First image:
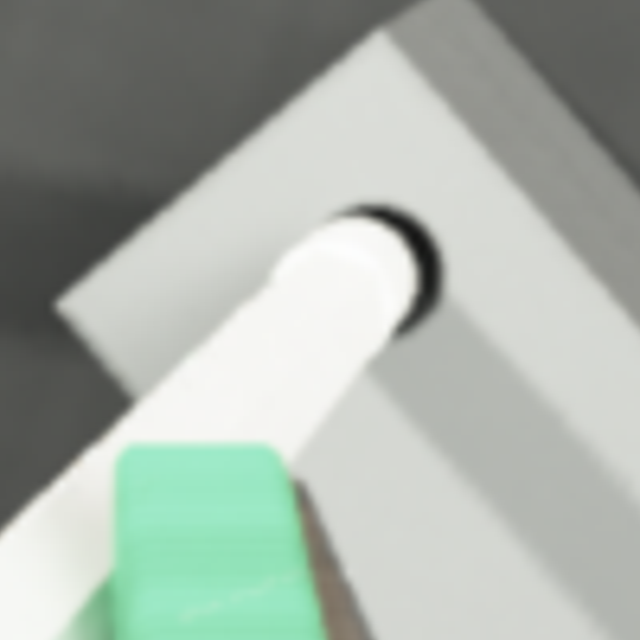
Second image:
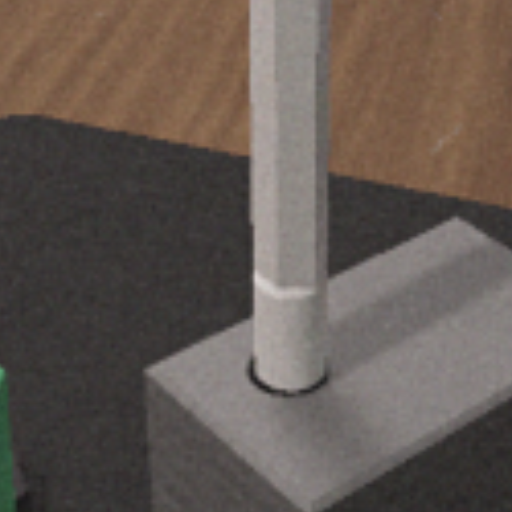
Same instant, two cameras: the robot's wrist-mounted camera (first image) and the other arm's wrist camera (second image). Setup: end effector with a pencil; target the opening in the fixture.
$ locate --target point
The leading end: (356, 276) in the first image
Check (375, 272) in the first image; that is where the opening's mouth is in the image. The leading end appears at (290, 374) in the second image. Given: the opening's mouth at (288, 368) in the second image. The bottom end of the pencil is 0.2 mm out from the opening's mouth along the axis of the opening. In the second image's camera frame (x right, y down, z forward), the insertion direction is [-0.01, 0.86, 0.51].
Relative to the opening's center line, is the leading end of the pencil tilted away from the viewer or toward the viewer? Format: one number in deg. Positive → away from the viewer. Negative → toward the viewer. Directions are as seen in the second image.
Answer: 1
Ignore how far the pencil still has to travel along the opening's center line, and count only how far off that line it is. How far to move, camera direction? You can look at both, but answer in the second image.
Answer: 1.2 mm away from the camera.
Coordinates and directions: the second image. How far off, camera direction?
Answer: 1.2 mm too close to the camera.
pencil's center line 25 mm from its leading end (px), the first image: (302, 335)
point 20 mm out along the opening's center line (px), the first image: (341, 318)
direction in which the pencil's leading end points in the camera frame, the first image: [0.23, -0.02, 0.97]
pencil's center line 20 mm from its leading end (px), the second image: (290, 212)
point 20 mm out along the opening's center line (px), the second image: (288, 205)
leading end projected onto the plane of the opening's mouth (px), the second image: (290, 375)
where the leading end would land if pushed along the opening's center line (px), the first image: (356, 276)
